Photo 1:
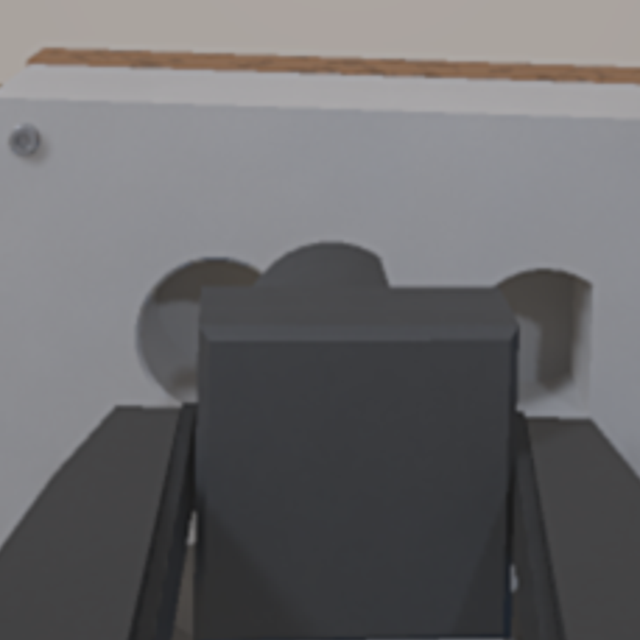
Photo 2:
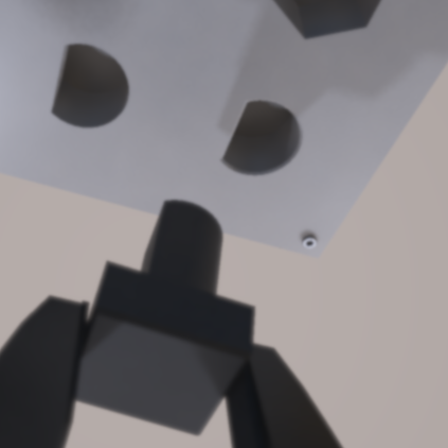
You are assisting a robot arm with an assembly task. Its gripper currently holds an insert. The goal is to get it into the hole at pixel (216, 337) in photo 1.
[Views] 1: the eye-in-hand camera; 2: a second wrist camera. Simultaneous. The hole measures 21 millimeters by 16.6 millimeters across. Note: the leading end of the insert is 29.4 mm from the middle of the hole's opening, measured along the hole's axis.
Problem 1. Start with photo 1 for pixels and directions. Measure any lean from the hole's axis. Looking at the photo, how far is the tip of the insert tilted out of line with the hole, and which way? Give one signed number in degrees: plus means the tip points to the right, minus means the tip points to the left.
-5°
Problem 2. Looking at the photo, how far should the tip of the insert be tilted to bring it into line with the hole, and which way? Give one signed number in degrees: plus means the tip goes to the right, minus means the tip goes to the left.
5°
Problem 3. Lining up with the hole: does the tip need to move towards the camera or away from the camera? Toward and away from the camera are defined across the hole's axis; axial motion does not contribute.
away
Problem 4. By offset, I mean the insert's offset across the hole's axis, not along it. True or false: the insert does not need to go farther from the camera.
False
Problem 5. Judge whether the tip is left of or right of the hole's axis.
right
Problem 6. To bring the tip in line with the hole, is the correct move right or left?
left
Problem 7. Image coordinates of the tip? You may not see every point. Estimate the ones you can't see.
(329, 328)
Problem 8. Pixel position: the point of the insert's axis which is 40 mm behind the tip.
(356, 482)
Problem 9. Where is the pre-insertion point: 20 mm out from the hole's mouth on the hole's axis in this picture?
(200, 394)
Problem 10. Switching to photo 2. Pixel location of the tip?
(178, 235)
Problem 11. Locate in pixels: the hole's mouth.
(257, 139)
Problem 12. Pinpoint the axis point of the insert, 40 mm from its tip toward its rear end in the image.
(152, 374)
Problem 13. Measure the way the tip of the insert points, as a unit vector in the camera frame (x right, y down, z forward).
[0.15, -0.70, 0.70]
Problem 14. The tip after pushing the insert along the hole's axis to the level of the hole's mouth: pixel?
(183, 160)
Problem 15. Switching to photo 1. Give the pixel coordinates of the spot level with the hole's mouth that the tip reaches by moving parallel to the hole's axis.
(333, 254)
